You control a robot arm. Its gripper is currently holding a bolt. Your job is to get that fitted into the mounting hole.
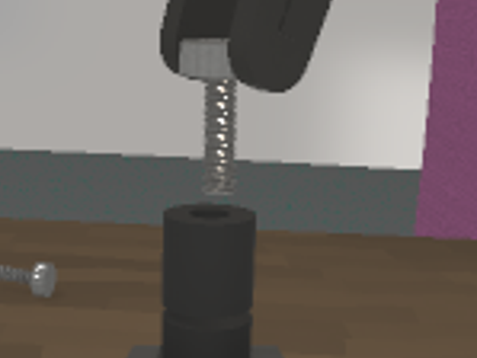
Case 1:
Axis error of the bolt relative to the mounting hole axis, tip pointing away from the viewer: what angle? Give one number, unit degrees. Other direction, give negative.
2
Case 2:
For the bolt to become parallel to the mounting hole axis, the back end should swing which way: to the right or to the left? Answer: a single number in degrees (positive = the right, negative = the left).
0
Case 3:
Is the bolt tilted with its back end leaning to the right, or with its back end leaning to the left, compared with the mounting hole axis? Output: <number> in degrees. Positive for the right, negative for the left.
0
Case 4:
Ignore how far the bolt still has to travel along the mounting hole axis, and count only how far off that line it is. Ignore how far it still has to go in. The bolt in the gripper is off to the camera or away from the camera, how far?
Away from the camera, 8.2 mm.
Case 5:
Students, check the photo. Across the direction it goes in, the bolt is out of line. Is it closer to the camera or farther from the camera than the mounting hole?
Farther
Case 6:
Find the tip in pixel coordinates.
(218, 191)
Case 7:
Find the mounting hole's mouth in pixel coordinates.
(209, 213)
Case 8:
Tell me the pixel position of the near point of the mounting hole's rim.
(209, 218)
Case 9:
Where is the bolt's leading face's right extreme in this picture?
(234, 191)
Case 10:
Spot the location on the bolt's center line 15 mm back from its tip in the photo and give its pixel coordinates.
(220, 92)
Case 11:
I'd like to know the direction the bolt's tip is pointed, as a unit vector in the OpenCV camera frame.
[-0.01, 0.96, 0.26]
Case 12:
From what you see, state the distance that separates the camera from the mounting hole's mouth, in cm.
13.6 cm
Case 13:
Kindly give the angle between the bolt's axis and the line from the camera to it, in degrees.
76 deg
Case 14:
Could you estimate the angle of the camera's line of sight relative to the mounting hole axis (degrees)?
77 deg
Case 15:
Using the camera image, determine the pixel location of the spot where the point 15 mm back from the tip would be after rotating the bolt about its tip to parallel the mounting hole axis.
(221, 92)
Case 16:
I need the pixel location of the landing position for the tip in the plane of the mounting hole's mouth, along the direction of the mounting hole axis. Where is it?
(218, 201)
